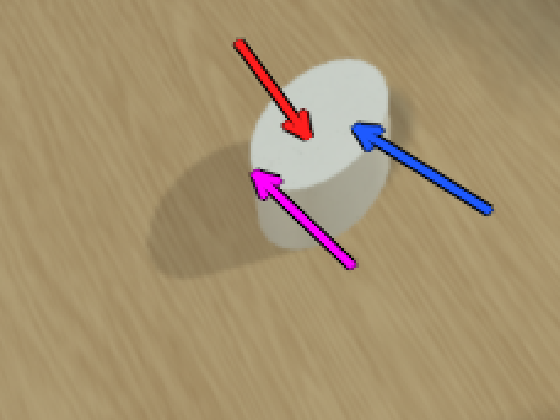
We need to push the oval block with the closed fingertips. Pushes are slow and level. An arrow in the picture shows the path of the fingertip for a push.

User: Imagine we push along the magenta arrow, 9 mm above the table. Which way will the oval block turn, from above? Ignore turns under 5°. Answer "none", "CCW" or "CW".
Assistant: CW
